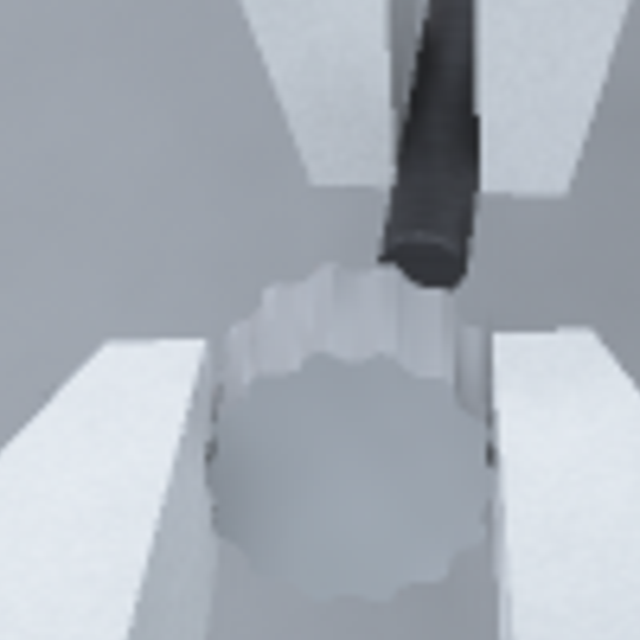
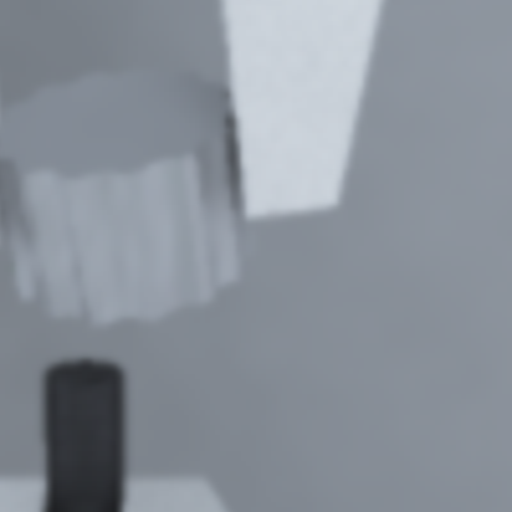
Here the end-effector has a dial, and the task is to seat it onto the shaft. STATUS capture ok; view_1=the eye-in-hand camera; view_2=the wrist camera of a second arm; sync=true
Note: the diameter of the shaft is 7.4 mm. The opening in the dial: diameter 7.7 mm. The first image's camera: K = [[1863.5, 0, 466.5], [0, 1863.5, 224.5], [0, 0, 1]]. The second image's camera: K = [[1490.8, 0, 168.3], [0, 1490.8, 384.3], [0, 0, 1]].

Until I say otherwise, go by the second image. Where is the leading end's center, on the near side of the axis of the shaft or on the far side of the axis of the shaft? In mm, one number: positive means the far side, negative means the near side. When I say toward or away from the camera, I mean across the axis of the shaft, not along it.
+4.3
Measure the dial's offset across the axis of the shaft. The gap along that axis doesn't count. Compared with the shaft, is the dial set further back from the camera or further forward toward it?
Further back
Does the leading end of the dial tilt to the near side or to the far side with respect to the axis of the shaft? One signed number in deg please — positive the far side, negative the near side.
+18
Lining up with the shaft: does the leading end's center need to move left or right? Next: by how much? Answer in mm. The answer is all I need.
left, 4.6 mm
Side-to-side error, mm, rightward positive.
4.6 mm
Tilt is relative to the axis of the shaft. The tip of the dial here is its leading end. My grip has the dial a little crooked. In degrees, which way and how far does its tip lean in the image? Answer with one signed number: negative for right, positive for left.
-8°
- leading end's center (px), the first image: (357, 385)
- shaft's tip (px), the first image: (422, 268)
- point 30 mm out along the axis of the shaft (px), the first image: (372, 568)
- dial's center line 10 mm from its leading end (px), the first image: (352, 452)
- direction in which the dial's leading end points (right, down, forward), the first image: [-0.02, -0.44, 0.90]
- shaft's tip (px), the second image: (83, 368)
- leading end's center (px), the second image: (133, 259)
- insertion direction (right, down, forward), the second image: [0.00, 0.96, 0.28]
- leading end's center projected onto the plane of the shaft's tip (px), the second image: (133, 356)
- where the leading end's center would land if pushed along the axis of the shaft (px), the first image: (372, 302)
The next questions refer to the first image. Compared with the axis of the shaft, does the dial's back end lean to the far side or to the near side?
near side
